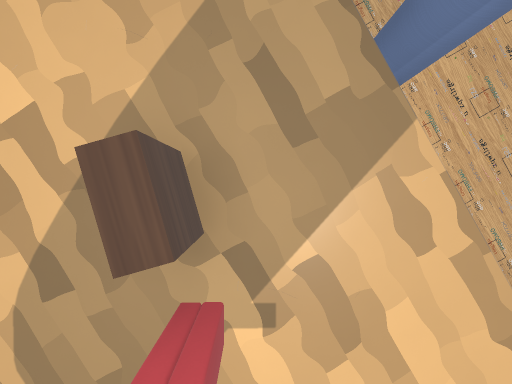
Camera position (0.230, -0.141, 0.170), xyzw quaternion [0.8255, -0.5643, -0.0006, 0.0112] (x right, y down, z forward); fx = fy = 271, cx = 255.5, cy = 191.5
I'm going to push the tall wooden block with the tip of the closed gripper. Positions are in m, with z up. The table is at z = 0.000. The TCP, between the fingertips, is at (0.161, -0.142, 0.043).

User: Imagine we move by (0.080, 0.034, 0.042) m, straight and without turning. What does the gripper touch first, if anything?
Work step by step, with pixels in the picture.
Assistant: Path of the gripper's tip: (202, 323) to (168, 113)
Height above the table: 0.043 m to 0.086 m
After 0.027 m, a finger hits the tall wooden block at (166, 263).
Answer: The tall wooden block

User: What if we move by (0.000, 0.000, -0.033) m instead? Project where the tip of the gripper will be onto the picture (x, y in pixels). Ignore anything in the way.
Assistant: (212, 295)

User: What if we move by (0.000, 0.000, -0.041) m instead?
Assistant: (214, 290)

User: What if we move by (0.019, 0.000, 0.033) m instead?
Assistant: (204, 319)
